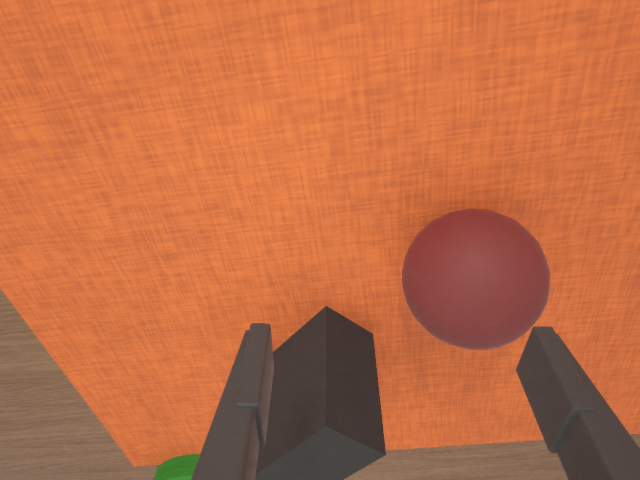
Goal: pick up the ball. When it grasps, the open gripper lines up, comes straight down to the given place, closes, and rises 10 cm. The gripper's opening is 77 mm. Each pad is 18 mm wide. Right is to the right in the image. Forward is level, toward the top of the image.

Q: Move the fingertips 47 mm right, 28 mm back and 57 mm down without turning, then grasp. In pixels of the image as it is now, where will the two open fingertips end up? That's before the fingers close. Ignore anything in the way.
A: (394, 289) and (568, 291)

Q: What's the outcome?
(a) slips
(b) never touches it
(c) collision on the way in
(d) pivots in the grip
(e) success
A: e

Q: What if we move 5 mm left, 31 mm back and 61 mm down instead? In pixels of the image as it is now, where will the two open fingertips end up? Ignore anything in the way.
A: (279, 288) and (448, 290)

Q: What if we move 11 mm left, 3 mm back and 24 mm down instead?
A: (248, 298) and (466, 301)

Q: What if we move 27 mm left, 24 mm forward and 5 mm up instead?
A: (166, 299) and (453, 302)

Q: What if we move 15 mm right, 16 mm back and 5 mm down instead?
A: (322, 365) and (551, 368)

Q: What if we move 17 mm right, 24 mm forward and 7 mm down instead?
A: (328, 270) and (595, 273)

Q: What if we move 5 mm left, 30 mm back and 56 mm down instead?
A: (277, 293) and (450, 294)
